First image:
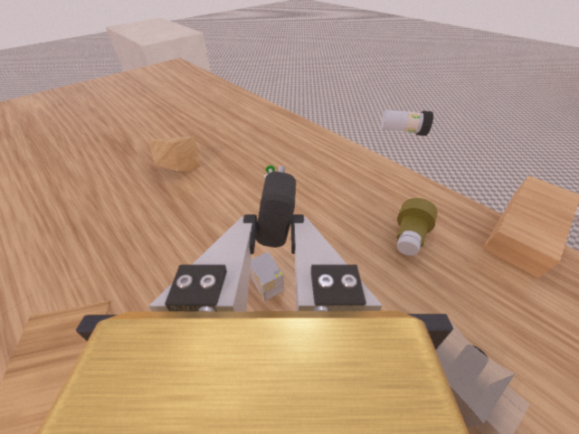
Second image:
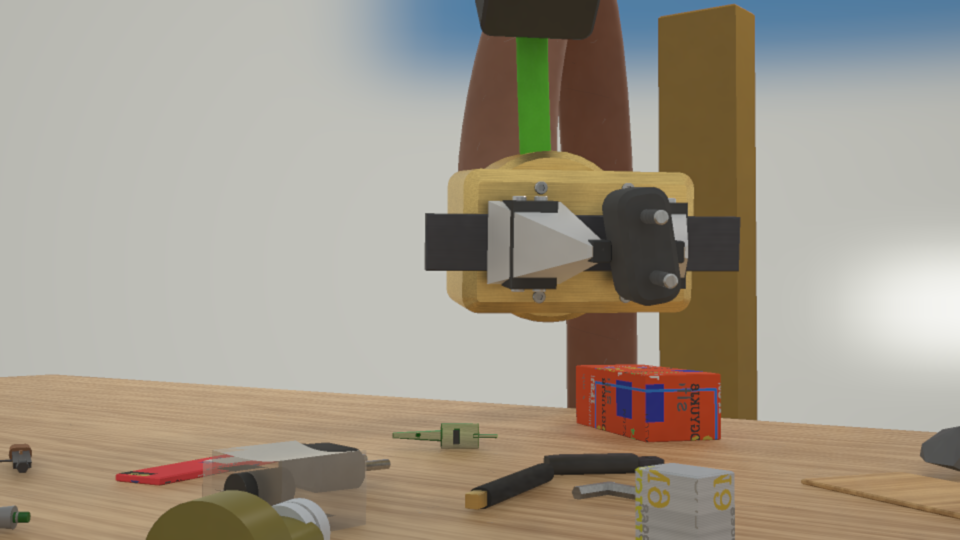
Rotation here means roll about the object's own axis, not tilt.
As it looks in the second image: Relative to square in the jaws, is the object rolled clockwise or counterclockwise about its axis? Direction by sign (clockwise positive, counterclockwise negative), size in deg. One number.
-10

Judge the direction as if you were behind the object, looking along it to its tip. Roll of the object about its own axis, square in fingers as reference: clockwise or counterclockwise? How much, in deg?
10 degrees clockwise
